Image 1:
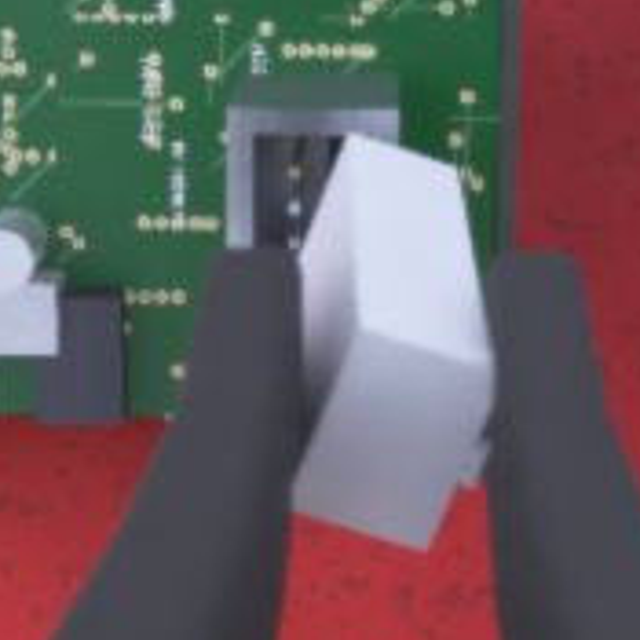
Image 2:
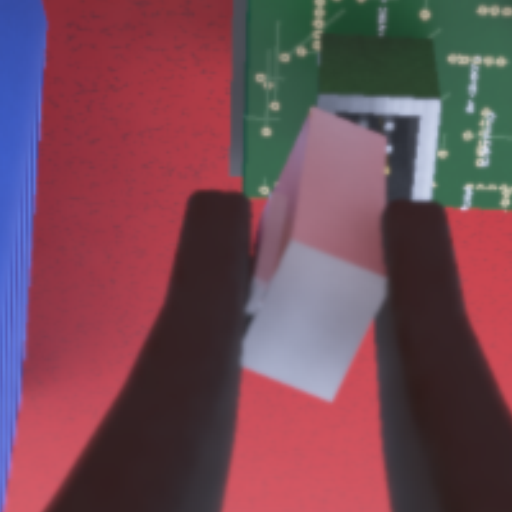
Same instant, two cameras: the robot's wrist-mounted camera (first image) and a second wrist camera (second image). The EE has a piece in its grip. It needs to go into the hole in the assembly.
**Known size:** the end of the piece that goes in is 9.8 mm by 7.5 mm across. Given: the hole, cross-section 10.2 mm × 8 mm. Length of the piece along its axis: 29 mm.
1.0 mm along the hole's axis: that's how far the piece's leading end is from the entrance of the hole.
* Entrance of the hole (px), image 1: [311, 209]
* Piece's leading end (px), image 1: [376, 212]
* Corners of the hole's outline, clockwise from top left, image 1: [252, 134], [371, 135], [370, 283], [252, 281]
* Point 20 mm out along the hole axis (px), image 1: [296, 301]
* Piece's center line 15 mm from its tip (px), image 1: [384, 316]
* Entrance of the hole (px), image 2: [374, 159]
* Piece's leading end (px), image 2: [328, 164]
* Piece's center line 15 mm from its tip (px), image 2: [321, 235]
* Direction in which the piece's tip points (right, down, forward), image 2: [0.05, -0.32, 0.95]
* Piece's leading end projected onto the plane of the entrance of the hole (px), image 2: [328, 158]
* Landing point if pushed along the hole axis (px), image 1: [376, 208]
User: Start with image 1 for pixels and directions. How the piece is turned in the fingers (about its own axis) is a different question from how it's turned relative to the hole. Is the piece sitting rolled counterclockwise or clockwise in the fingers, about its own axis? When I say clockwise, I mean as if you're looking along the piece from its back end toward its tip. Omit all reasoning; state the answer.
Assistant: Clockwise
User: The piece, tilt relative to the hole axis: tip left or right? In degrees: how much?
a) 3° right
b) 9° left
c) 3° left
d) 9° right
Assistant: c
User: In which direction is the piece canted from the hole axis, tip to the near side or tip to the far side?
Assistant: Near side
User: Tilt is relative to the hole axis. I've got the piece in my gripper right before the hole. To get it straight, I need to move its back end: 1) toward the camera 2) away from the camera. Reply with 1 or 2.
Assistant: 1
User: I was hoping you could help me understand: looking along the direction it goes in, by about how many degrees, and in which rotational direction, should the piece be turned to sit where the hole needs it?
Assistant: 20° counterclockwise
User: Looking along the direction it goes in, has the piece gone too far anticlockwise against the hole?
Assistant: No
